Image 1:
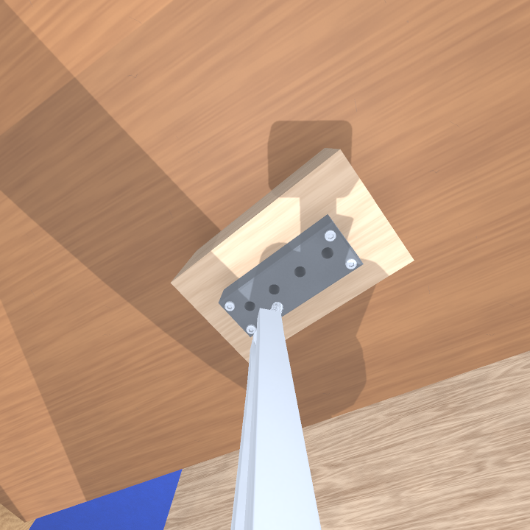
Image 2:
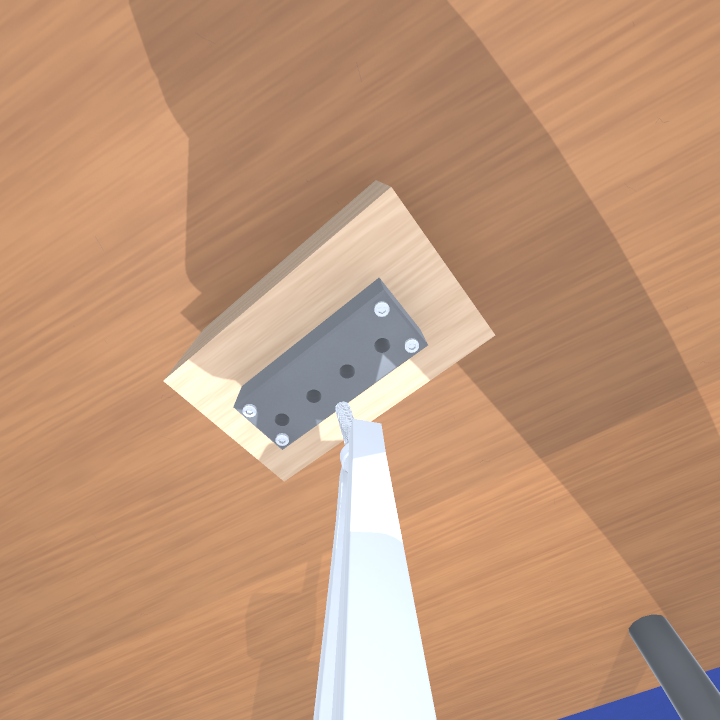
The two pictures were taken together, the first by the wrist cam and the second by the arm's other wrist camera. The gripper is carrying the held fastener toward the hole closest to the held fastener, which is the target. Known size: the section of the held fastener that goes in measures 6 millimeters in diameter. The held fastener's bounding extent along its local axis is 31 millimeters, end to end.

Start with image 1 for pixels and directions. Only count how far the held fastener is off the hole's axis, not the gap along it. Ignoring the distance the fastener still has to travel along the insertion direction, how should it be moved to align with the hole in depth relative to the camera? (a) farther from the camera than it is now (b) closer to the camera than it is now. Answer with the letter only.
a
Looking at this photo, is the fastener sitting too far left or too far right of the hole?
It's sitting too far right.
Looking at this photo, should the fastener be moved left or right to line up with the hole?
It should be moved left.
